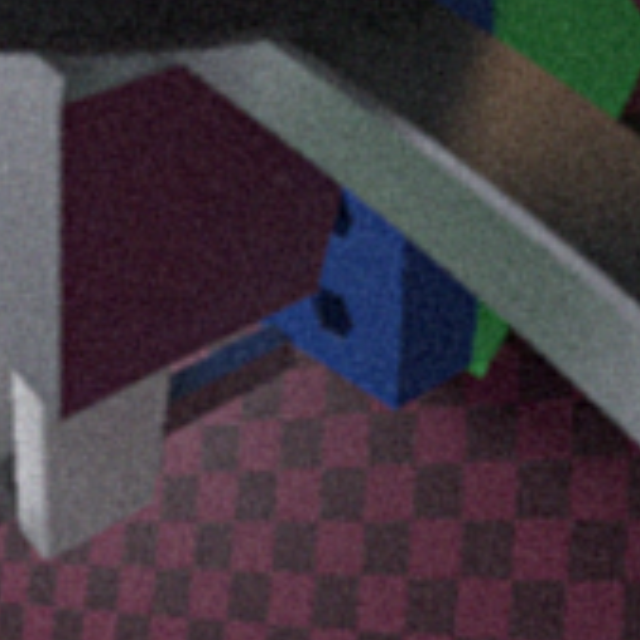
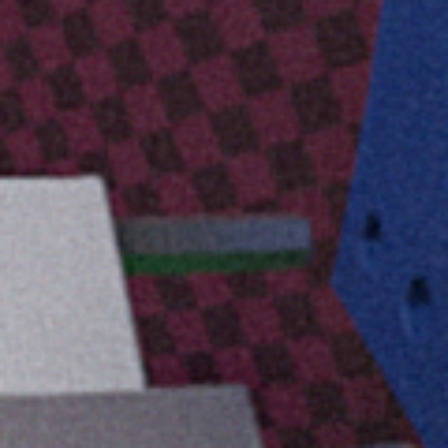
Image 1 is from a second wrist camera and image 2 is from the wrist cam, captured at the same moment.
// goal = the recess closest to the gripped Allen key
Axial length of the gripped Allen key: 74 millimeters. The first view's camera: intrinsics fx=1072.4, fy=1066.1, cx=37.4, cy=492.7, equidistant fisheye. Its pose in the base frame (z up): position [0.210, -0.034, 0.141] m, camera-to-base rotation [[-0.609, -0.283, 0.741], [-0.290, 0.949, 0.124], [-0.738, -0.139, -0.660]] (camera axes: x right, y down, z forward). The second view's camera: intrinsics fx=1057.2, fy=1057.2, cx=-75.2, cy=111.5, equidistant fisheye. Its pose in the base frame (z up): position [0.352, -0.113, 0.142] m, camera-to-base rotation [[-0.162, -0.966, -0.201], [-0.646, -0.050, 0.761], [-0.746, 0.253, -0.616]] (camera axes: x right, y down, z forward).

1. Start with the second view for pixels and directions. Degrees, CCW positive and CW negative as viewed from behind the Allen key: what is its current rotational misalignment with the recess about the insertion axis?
-15°
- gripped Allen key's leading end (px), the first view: [281, 346]
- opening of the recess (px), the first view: [332, 314]
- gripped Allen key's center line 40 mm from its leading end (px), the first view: [29, 477]
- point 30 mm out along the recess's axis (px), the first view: [159, 406]
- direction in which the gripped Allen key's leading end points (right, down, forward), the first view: [0.84, -0.45, 0.30]
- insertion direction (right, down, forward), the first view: [0.84, -0.46, 0.29]
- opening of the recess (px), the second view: [370, 241]
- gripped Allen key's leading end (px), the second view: [303, 240]
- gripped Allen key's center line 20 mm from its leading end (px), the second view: [160, 245]
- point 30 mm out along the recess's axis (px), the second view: [157, 245]
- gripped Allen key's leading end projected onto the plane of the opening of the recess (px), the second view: [368, 238]
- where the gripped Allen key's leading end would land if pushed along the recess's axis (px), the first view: [332, 319]
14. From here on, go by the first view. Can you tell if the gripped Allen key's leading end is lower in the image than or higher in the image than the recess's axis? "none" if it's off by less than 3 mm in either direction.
none
